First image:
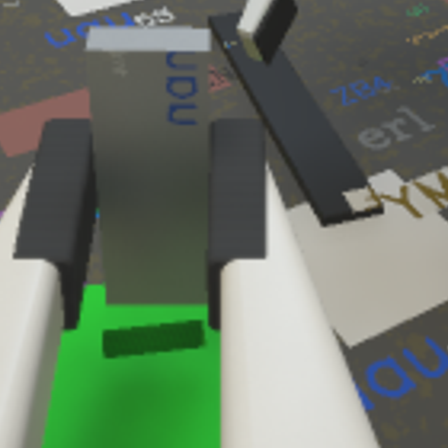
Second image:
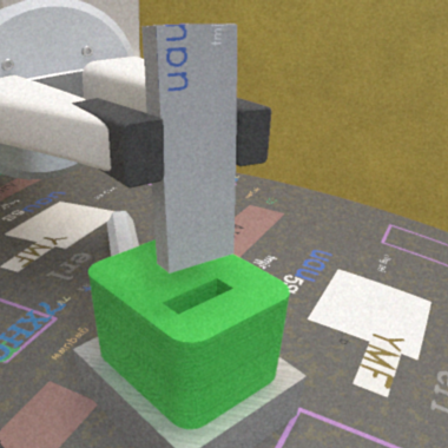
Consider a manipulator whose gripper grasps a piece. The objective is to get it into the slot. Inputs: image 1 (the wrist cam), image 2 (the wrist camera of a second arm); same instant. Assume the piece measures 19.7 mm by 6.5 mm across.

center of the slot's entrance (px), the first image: (154, 338)
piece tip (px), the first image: (158, 292)
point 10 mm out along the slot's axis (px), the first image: (152, 302)
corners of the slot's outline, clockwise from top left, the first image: (101, 330), (202, 319), (206, 346), (103, 359)
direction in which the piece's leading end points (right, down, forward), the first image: [-0.01, 0.84, 0.54]
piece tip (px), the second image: (196, 258)
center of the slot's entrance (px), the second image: (198, 295)
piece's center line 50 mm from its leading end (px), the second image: (191, 67)
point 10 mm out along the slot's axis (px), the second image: (199, 264)
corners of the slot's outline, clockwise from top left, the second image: (161, 302), (217, 278), (234, 288), (178, 314)
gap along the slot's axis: 12.4 mm
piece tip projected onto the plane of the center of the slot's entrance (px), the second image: (195, 297)
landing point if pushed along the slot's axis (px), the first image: (160, 337)

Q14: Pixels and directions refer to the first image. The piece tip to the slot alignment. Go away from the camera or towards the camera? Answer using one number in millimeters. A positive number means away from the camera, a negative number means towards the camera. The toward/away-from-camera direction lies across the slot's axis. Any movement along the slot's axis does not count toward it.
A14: -0.2

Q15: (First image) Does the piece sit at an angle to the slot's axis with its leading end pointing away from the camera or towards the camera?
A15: away

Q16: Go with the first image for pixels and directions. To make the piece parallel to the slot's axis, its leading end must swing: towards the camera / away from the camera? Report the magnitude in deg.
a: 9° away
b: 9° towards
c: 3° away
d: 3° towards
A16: d

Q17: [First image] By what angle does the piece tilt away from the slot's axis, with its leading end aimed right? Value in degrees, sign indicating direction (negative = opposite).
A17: 0

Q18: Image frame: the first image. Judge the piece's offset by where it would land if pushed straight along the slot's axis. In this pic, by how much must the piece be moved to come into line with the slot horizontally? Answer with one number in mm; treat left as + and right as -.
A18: +1.3 mm

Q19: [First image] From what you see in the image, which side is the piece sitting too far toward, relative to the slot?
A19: The right

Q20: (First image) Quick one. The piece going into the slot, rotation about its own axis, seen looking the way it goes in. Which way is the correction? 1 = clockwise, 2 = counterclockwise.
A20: 2

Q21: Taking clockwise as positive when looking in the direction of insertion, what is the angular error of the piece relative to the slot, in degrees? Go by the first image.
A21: 8°

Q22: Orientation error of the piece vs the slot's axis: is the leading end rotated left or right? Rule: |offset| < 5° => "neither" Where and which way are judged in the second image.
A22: neither

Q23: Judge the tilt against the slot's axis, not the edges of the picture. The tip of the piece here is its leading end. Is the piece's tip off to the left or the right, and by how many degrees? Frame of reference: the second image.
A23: The right, 2°

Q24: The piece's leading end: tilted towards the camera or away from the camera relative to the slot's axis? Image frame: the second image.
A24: towards
